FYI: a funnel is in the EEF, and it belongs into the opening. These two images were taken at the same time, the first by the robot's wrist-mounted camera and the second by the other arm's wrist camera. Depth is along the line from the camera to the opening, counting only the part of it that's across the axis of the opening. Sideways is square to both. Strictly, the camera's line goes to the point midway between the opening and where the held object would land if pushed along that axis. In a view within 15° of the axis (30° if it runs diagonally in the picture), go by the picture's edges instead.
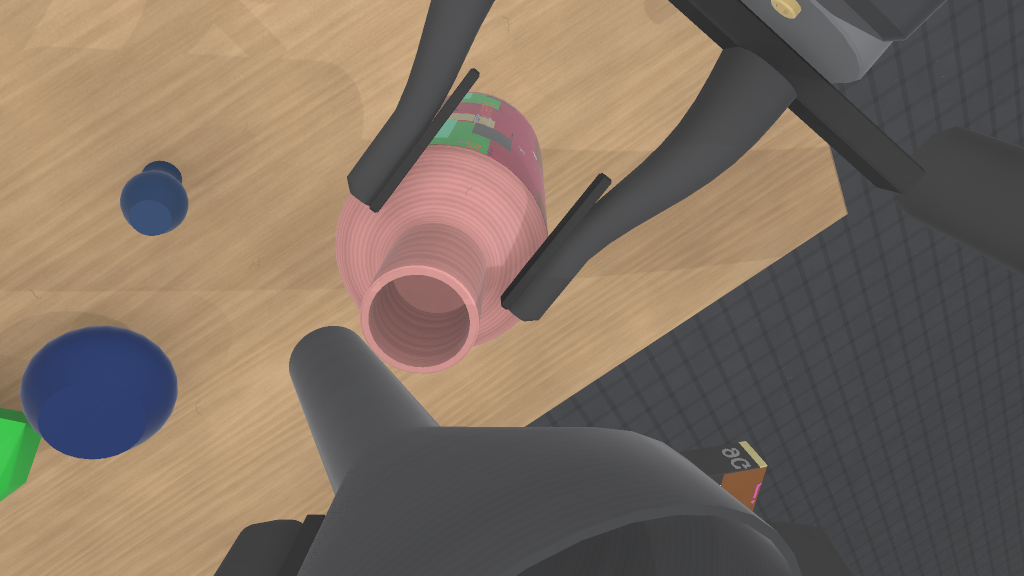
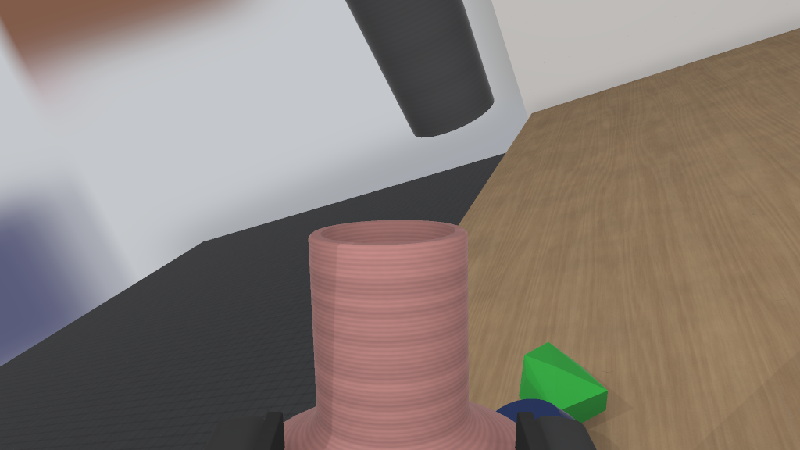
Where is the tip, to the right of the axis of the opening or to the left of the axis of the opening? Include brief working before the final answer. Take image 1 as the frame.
Tip at (328, 361), opening at (419, 322)
Gap along the axis ≈ 14.5 mm
Pushed straight in, it lands at (350, 321)
Its miss has a component of 62.8 px to the left
Scale that way ≈ 5.96 px/mm
Offset = 62.8 / 5.96 = 10.5 mm
=> Left

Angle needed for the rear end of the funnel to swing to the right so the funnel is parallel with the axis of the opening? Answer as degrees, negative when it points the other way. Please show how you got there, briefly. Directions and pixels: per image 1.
Tip at (328, 361)
30 mm back along its center line: (395, 470)
If it were straight, that would be at (260, 488)
The difference has a component of 117.3 px to the right
At about 8.8 px/mm, that's 117.3 / 8.8 = 13.3 mm
Its rear end leans asin(13.3 / 30) = 26° that way, so its tip points to the left
=> -26
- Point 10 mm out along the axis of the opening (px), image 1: (410, 349)
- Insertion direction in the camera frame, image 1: [0.02, -0.38, 0.93]
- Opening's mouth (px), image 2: (388, 230)
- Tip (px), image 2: (453, 115)
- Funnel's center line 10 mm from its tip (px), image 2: (424, 46)
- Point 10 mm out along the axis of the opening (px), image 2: (385, 152)
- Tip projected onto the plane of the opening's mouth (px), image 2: (454, 221)
